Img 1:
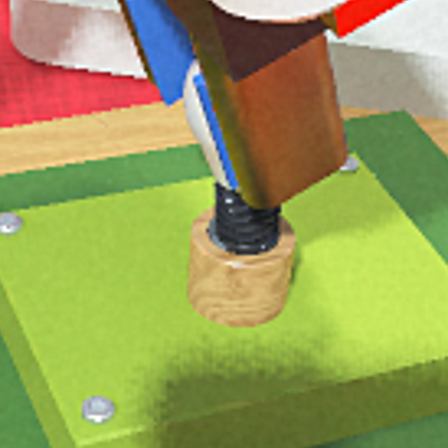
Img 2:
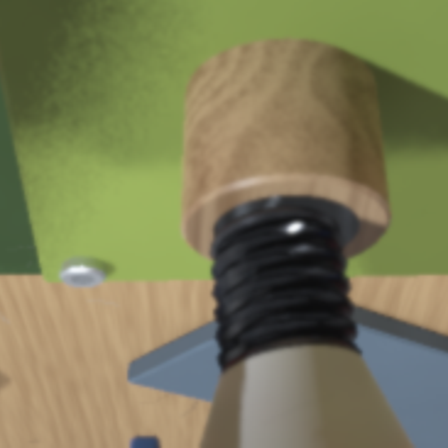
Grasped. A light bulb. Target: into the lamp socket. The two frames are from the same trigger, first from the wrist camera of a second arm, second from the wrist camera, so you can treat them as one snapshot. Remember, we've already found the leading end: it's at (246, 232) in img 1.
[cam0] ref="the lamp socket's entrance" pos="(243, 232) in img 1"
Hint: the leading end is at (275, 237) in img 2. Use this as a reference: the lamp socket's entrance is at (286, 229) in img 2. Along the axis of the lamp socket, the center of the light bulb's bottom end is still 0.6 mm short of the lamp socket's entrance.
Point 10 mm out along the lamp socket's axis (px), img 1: (248, 185)
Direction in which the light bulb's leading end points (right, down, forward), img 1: [-0.03, 0.71, 0.71]
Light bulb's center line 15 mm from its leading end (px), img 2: (296, 418)
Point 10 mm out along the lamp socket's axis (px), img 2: (291, 346)
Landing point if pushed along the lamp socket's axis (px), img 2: (275, 230)
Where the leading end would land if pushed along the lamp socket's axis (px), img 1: (246, 235)
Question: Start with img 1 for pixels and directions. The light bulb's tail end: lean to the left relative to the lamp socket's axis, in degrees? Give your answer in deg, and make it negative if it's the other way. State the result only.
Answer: 4
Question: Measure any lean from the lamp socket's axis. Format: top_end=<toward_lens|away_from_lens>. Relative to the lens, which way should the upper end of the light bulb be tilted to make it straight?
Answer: top_end=toward_lens
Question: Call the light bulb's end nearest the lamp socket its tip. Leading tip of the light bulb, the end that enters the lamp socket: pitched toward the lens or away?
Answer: Toward the lens
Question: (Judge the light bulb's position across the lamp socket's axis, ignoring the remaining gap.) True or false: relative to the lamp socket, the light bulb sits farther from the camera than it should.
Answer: False
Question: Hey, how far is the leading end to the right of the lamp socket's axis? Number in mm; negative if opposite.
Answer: 0.6
